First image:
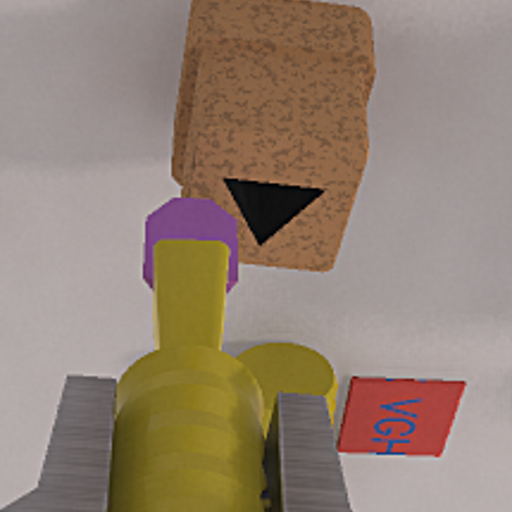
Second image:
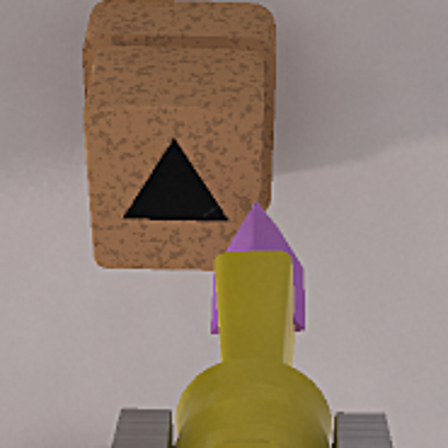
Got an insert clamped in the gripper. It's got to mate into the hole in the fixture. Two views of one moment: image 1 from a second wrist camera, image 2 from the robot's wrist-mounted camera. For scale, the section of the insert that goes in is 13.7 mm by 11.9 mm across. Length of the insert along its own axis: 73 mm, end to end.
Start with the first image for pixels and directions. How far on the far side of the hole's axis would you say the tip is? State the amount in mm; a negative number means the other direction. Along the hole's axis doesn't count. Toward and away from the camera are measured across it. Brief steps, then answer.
The first image: tip at x=191, y=206, hole at x=269, y=205
The second image: tip at x=257, y=218, hole at x=175, y=193
Let g be the gap along the axis, d the offset away from the first image's camera, and s the offset to the right in the first image
s ≈ -12.4 mm
In the first image it looks 0.0 mm out along the axis: 0.7 g + 0.71 d + 0.03 s = 0.0
In the second image it looks 2.4 mm out along the axis: 0.54 g - 0.82 d + 0.19 s = 2.4
Solving: g = 3.8 mm, d = -3.3 mm
Answer: -3.3
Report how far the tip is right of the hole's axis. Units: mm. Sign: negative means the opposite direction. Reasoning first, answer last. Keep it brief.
Tip at x=191, y=206, hole at x=269, y=205
Gap along the axis ≈ 3.8 mm
Pushed straight in, it lands at x=192, y=189
Its miss has a component of 77.6 px left
Scale that way ≈ 6.25 px/mm
Offset = 77.6 / 6.25 = 12.4 mm
Answer: -12.4
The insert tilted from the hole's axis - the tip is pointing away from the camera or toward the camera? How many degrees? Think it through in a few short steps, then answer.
Tip at x=191, y=206
50 mm back along its center line: x=186, y=453
If it were straight, that would be at x=179, y=474
The difference has a component of 19.7 px toward the camera
At about 4.17 px/mm, that's 19.7 / 4.17 = 4.7 mm
Its back end leans asin(4.7 / 50) = 5° that way, so its tip points away from the camera
Answer: Away, 5°
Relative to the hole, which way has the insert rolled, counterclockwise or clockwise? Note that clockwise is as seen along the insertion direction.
Counterclockwise
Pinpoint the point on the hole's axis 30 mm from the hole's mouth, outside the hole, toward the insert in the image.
x=270, y=351
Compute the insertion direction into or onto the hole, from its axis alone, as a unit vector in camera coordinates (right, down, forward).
[0.02, -0.81, 0.59]
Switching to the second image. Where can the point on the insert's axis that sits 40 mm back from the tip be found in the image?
x=254, y=411
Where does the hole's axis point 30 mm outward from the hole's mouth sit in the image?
x=165, y=313
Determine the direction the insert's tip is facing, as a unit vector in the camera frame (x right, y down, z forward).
[0.00, -0.75, 0.66]
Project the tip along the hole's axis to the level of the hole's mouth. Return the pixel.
x=257, y=204
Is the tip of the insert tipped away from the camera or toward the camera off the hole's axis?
Toward
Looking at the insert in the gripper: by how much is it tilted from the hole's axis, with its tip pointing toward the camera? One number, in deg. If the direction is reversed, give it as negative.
+6
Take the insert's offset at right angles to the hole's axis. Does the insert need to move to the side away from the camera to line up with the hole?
No
